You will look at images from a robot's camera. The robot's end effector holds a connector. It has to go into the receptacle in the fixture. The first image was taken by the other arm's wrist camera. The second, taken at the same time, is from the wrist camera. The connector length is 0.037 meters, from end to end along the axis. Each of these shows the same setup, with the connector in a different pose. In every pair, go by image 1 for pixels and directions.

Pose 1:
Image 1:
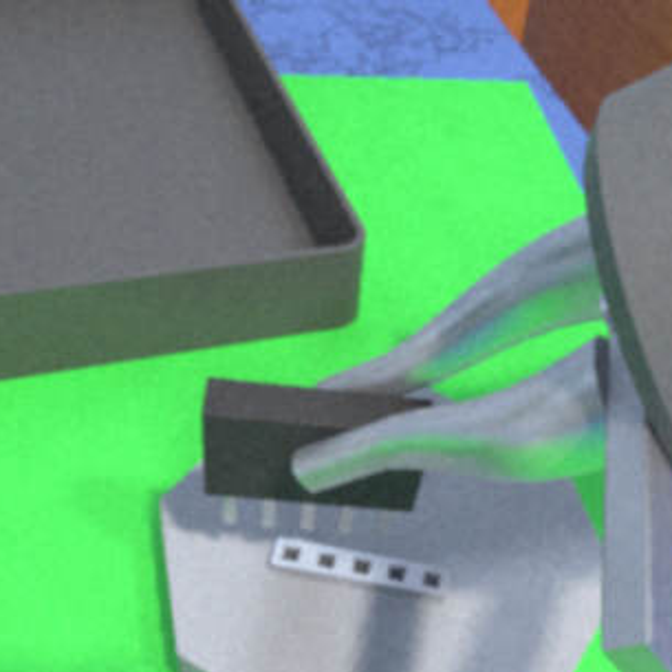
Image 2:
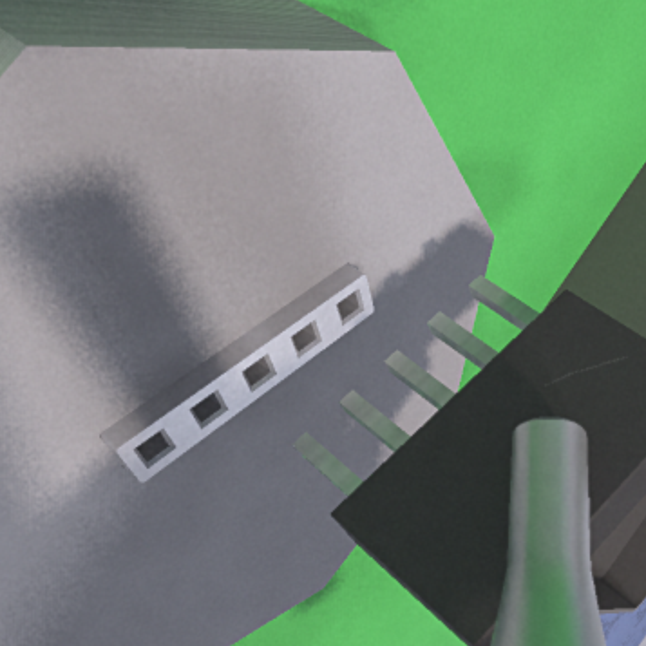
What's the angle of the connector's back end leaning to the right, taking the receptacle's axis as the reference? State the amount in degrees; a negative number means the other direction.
2
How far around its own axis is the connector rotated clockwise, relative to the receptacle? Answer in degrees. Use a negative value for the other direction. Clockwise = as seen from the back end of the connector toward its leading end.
-9
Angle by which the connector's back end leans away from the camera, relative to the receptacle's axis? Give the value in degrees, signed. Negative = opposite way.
-2
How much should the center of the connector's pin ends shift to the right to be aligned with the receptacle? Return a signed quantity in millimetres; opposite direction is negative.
13
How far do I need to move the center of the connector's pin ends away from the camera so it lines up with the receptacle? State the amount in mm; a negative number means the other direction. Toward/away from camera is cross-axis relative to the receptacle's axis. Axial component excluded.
-1
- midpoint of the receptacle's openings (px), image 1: [361, 566]
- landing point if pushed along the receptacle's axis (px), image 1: [305, 558]
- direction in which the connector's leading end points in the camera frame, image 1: [-0.15, 0.57, 0.81]
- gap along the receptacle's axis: 12 mm

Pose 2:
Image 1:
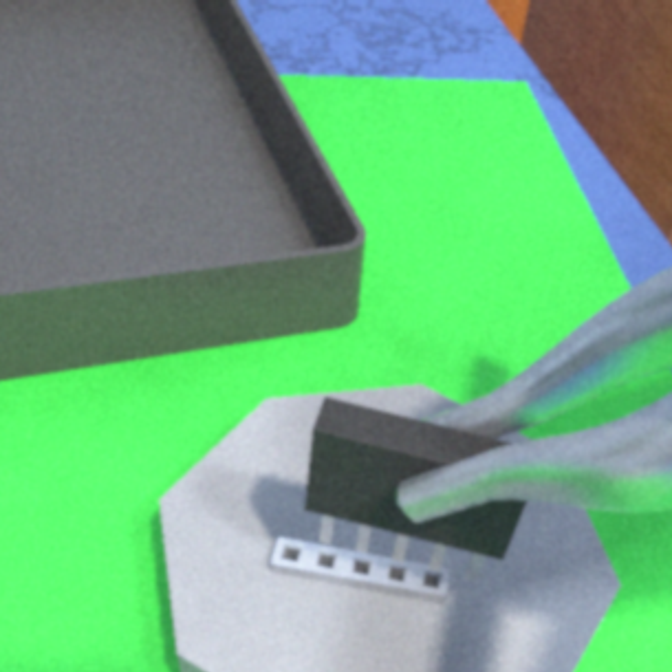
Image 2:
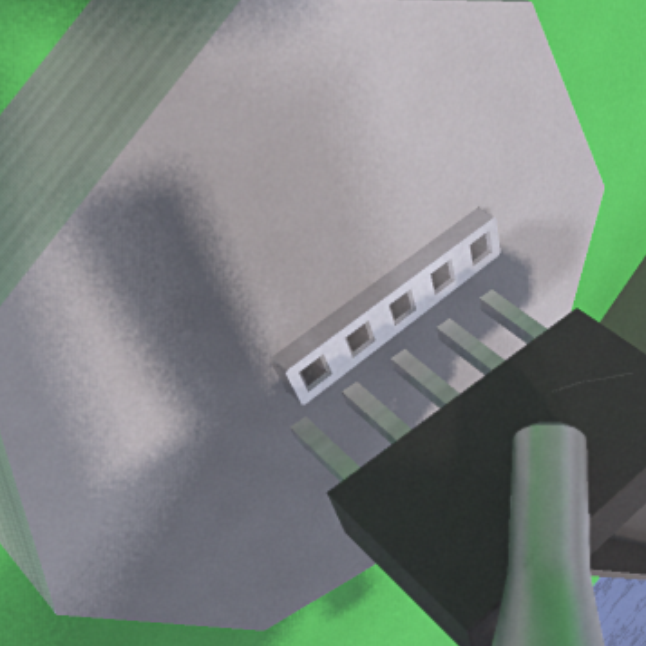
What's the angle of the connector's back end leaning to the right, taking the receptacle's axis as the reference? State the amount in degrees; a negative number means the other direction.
2
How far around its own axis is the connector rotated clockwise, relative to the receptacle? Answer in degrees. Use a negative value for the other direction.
3
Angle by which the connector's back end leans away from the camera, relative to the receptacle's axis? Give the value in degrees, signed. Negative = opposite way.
0
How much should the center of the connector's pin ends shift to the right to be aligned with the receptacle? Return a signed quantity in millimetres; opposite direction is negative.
-8
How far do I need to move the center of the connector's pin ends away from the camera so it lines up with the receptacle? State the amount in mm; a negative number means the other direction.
2
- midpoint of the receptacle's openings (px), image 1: [361, 566]
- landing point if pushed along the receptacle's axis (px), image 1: [394, 579]
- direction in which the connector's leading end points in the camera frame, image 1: [-0.15, 0.60, 0.78]
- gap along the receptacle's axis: 8 mm

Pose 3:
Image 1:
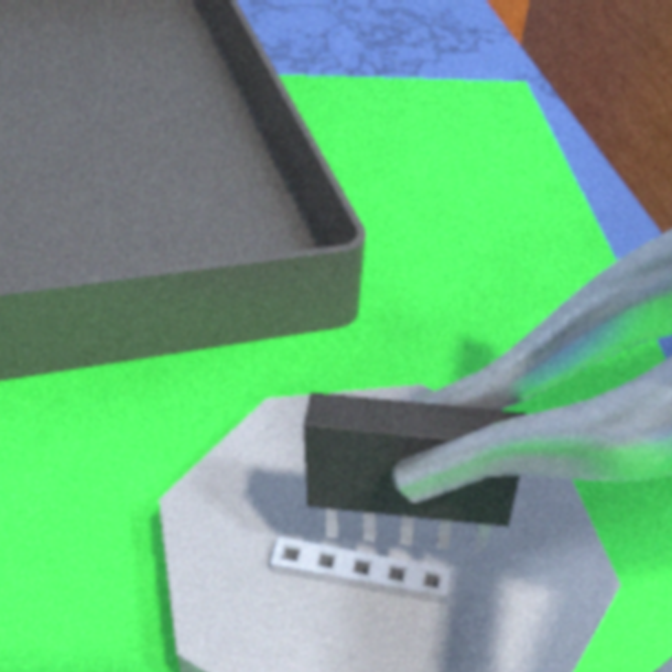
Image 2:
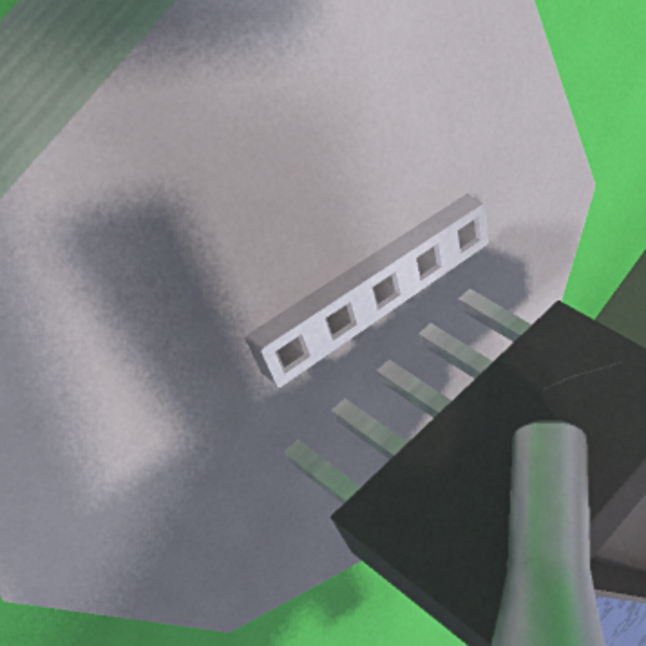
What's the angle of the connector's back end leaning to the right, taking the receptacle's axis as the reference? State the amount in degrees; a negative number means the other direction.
-4
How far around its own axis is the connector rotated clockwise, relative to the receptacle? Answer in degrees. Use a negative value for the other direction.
-3
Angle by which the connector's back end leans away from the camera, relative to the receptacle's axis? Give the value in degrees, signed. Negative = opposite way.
0
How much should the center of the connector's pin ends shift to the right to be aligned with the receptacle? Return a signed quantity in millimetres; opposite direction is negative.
-9
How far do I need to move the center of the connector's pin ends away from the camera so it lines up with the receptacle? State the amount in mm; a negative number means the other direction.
-2
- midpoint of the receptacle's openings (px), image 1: [361, 566]
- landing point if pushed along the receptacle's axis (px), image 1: [401, 564]
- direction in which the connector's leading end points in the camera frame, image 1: [-0.05, 0.62, 0.78]
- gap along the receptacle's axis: 9 mm

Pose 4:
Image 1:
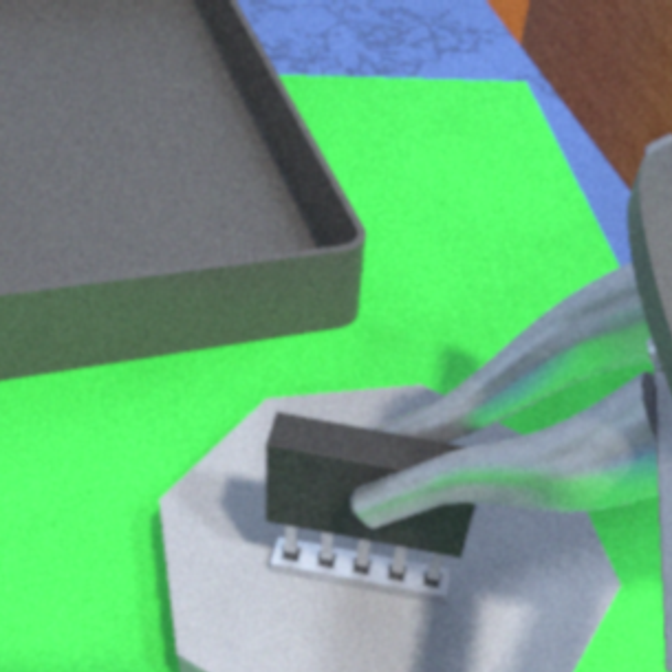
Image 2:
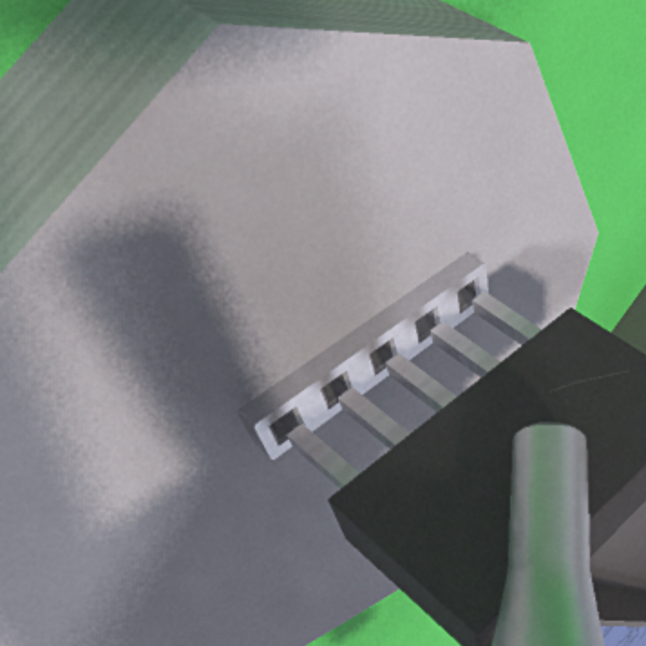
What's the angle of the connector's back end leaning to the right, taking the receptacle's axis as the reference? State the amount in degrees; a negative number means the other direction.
0
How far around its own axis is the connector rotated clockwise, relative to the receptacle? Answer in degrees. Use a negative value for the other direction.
0
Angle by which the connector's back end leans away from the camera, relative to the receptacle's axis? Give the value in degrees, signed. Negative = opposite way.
0
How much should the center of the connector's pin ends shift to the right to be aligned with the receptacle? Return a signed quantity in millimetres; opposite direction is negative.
0
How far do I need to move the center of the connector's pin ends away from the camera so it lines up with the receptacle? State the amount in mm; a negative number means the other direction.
0
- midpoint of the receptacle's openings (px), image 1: [361, 566]
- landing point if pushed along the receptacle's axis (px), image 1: [361, 566]
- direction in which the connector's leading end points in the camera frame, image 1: [-0.11, 0.61, 0.78]
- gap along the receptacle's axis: 2 mm

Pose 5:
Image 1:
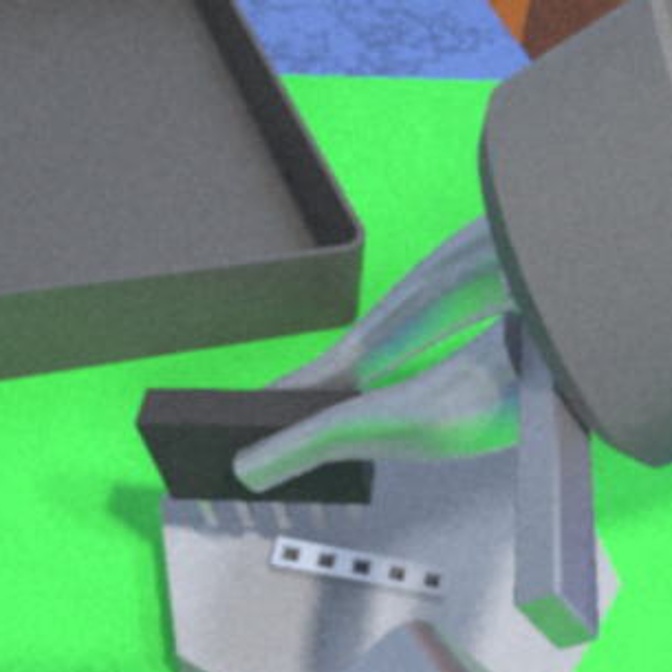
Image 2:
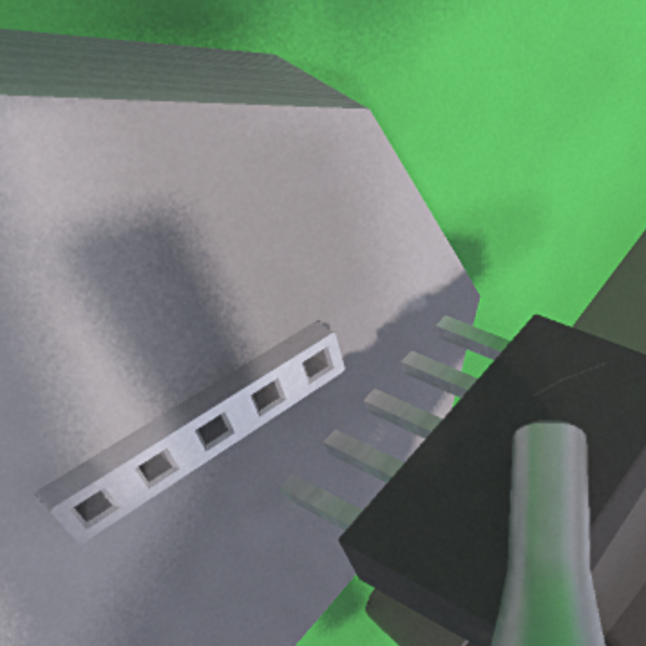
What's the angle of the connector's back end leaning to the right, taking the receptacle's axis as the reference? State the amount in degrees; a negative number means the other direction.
-11
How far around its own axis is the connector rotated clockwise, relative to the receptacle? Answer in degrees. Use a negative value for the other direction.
-3
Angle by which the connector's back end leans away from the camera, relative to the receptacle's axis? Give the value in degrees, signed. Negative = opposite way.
-3
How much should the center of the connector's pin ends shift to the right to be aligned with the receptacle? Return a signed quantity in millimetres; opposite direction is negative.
17
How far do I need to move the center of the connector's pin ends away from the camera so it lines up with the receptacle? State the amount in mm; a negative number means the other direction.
-4
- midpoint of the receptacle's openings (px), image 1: [361, 566]
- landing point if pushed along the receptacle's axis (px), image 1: [285, 547]
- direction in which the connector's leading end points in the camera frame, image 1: [0.09, 0.57, 0.82]
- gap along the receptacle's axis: 9 mm

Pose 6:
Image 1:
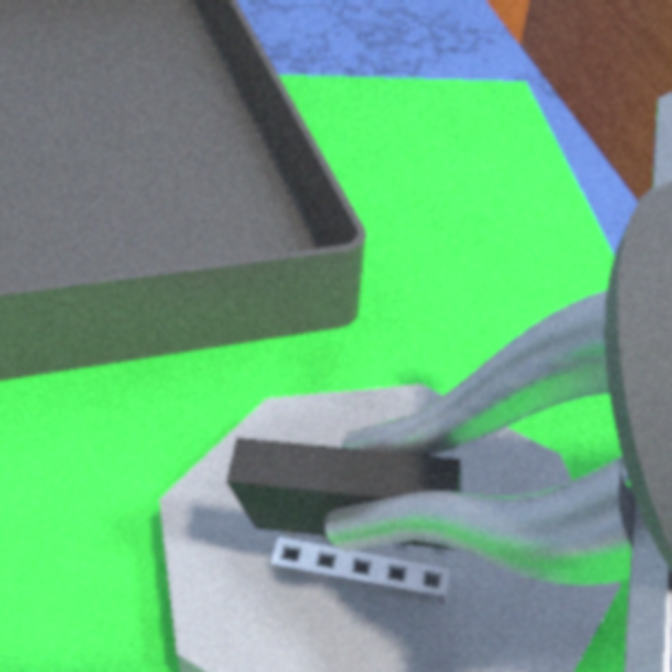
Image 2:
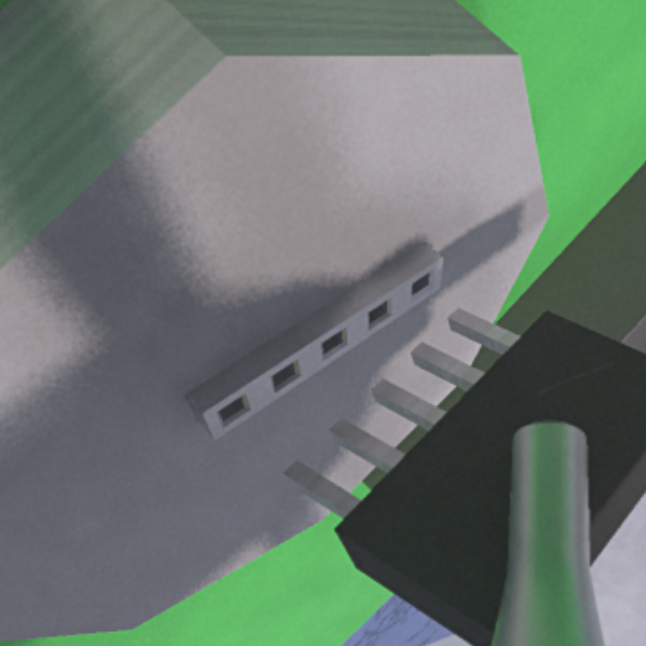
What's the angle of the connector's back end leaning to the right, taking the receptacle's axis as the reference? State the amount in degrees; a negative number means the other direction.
-9
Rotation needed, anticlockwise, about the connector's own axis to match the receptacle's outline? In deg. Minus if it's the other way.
-1
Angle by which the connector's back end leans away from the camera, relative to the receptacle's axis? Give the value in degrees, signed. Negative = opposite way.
-18
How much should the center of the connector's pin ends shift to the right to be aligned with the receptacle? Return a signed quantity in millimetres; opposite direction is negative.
0
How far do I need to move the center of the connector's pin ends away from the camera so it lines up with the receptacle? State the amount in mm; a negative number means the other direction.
0
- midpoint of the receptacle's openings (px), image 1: [361, 566]
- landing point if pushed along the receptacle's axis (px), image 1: [362, 566]
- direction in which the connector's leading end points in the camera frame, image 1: [0.07, 0.36, 0.93]
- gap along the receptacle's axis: 9 mm
